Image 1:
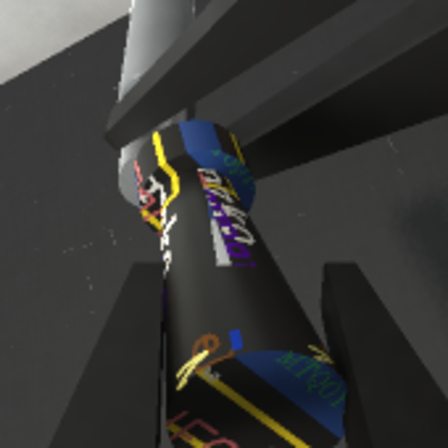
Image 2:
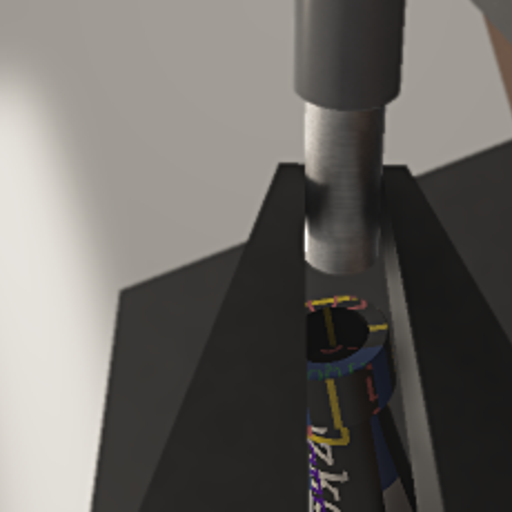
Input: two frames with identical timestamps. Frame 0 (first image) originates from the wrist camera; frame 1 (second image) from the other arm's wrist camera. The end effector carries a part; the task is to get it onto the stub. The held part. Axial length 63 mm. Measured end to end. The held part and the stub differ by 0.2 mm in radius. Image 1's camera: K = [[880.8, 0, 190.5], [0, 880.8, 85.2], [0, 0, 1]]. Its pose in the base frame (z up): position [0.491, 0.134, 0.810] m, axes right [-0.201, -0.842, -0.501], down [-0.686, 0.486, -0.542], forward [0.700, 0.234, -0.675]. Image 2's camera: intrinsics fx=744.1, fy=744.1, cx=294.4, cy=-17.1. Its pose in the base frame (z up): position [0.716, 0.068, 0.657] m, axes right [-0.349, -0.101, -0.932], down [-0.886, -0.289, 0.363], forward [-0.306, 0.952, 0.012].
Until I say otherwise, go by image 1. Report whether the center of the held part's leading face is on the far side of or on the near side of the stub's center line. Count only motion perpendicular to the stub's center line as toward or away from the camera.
near side

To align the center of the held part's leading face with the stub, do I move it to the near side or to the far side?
far side

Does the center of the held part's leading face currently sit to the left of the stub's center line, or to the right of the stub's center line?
right

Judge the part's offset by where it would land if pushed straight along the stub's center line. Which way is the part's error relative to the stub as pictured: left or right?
Right
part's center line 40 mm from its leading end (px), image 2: (359,500)
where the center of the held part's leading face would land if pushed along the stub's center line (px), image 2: (330,291)

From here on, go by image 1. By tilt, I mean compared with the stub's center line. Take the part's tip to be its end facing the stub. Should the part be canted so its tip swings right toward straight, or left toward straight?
Right

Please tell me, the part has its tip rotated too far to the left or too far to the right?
Too far to the left.

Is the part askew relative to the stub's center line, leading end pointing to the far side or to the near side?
near side

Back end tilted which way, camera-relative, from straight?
Away from the camera.
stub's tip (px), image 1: (152,181)
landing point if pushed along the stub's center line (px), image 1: (188,142)
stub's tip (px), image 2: (340,250)
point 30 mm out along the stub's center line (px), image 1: (147,264)
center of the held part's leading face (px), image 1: (188,165)
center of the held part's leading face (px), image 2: (328,333)
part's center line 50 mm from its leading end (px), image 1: (241,349)
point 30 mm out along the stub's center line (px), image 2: (336,367)
